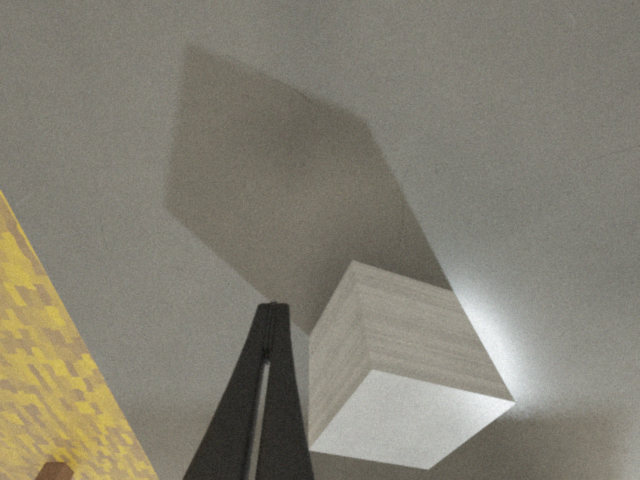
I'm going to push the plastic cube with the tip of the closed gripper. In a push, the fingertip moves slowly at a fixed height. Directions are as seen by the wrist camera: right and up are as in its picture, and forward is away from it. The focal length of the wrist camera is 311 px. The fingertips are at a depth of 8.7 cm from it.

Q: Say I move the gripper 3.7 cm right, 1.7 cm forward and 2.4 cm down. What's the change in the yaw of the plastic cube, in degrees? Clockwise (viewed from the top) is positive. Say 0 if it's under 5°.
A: 16

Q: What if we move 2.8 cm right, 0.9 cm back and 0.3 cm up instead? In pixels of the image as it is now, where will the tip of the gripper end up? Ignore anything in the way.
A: [380, 304]

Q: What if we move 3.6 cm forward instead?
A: [287, 289]

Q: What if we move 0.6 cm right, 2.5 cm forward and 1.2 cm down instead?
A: [302, 327]

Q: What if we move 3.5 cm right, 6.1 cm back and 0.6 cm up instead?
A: [592, 402]
